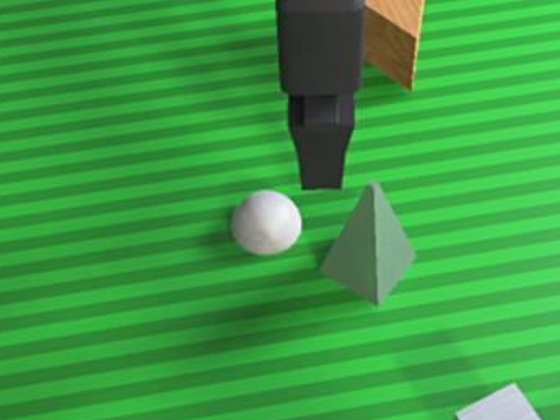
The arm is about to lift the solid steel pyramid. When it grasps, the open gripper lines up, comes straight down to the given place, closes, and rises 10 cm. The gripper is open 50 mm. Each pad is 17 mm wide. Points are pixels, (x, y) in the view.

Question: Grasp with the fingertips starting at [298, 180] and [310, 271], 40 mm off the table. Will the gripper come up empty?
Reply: Yes
